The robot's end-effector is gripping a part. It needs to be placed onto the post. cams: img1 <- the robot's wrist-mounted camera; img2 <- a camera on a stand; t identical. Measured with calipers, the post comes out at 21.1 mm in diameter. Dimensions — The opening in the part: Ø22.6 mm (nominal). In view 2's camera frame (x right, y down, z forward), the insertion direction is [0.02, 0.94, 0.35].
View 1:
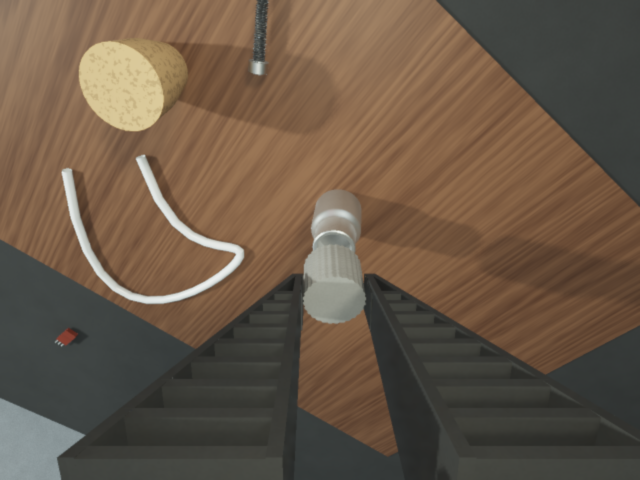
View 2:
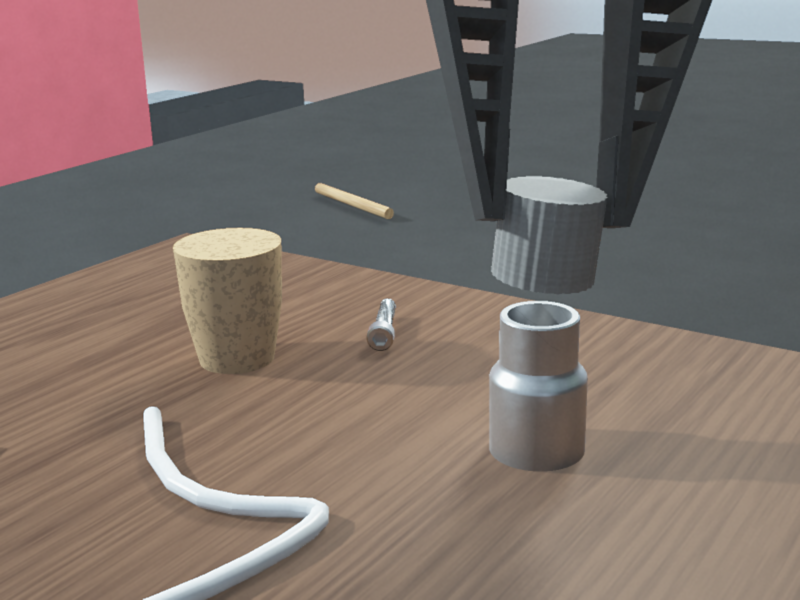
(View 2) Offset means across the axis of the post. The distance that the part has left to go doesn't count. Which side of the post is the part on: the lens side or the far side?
the lens side
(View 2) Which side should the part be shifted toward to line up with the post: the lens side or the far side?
the far side
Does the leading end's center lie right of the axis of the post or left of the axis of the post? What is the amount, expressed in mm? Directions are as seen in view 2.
0.5 mm right
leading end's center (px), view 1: x=332, y=267
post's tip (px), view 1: x=333, y=249
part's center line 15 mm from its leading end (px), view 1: x=333, y=288
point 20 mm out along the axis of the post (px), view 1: x=331, y=274
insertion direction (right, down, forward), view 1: [0.10, -0.55, 0.83]
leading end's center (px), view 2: x=542, y=276
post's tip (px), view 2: x=539, y=314
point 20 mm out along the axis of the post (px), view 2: x=541, y=242
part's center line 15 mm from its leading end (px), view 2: x=550, y=220
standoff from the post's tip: 11.6 mm
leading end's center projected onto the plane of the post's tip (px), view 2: x=541, y=317
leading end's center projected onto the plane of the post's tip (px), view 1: x=333, y=253
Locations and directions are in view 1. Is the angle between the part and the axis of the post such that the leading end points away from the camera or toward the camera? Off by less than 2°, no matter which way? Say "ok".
ok
